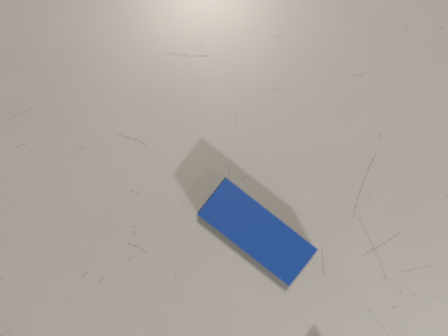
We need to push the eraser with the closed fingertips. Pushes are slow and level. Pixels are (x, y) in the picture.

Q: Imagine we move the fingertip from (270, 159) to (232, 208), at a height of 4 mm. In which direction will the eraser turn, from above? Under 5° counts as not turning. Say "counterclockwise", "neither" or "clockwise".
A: counterclockwise
